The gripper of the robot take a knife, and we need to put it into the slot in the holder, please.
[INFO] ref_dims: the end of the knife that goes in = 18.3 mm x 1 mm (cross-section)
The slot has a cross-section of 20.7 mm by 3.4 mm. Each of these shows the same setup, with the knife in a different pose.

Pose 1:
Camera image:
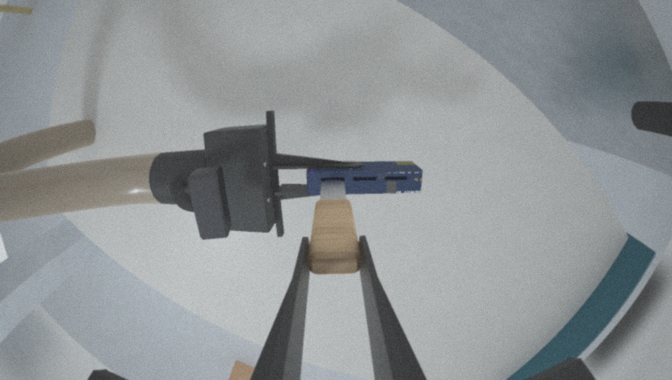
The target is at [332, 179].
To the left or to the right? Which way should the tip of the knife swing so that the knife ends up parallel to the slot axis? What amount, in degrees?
0 degrees
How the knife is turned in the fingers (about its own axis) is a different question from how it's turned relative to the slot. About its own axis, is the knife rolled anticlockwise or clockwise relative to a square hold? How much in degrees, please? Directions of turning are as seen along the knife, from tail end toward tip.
0 degrees
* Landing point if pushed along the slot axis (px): [332, 179]
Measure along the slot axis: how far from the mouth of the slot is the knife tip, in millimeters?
Unclear from this far: probably 0 to 12 mm. A closer look would settle it.

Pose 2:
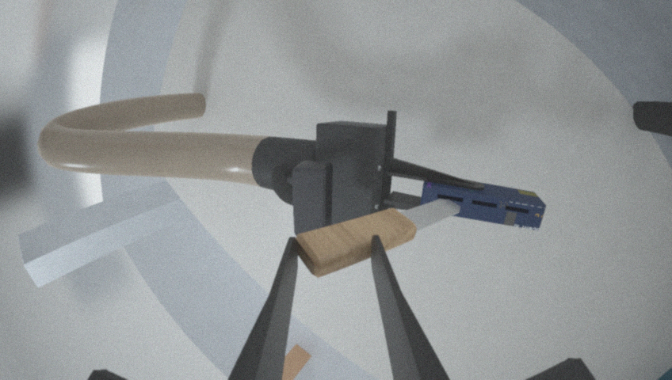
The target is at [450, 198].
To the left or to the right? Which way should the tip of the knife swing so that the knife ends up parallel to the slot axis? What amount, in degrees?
Left, 32 degrees
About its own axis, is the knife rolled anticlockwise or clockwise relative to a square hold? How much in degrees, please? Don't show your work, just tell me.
Clockwise, 14 degrees
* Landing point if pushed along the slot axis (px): [454, 199]
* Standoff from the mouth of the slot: 8.7 mm

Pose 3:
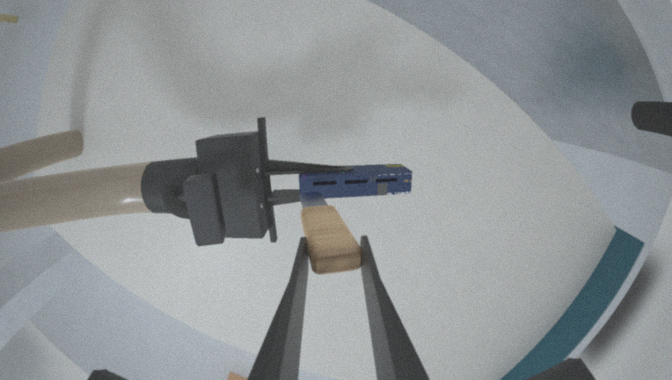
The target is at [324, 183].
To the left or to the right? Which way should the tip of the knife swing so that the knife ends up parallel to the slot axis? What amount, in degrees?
Right, 7 degrees
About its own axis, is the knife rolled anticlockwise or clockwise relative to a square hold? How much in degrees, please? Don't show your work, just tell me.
0 degrees
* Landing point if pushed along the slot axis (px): [309, 189]
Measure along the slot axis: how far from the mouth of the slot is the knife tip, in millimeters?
Unclear from this far: probably 0 to 16 mm. A closer look would settle it.

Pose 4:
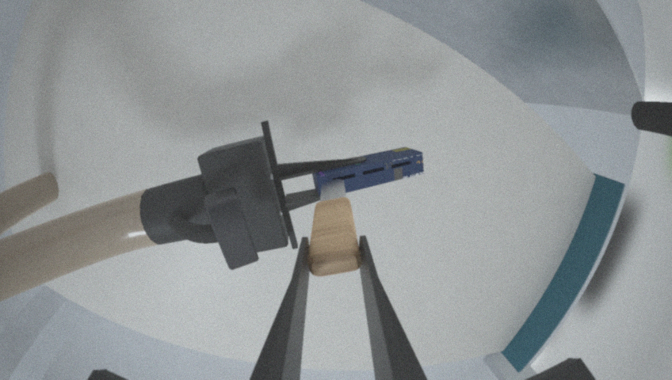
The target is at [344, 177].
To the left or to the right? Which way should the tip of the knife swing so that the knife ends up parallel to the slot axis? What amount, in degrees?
Left, 13 degrees
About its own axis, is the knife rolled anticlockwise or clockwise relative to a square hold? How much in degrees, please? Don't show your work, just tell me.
Anticlockwise, 11 degrees
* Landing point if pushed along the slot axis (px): [332, 179]
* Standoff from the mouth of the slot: 1.6 mm

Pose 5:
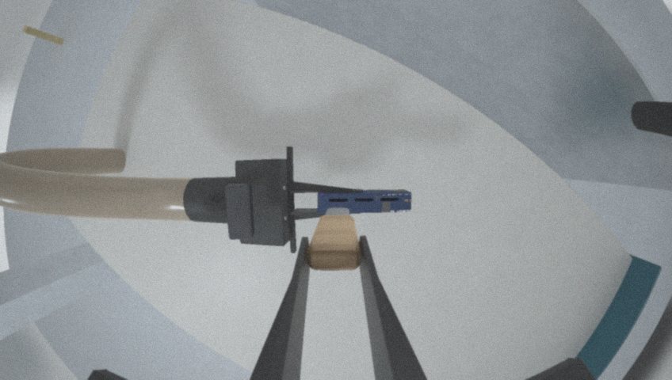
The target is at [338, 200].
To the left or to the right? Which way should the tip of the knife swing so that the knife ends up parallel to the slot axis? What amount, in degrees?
0 degrees
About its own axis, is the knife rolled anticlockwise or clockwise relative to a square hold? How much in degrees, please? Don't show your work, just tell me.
0 degrees
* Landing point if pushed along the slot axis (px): [338, 199]
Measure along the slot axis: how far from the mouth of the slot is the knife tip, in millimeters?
Unclear when looking along the axis: probably 35 to 64 mm. A look from the side would help.
